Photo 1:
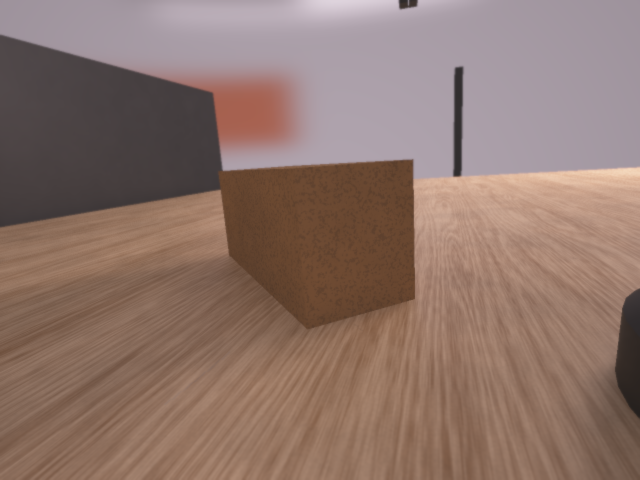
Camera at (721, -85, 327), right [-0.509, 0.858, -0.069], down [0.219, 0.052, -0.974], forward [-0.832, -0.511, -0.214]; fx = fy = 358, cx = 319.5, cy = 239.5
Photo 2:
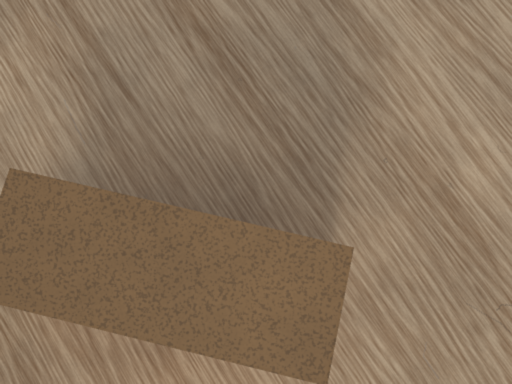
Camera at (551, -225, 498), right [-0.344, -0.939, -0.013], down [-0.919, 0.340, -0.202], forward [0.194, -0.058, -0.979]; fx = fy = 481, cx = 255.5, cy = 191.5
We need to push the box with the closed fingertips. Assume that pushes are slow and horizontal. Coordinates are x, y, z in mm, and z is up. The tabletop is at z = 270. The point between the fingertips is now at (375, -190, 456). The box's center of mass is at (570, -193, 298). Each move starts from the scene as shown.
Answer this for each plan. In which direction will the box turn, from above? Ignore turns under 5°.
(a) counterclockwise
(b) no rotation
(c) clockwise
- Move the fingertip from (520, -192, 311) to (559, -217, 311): a
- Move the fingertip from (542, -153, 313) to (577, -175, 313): c
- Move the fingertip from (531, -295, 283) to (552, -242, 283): b
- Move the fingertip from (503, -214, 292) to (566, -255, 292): a
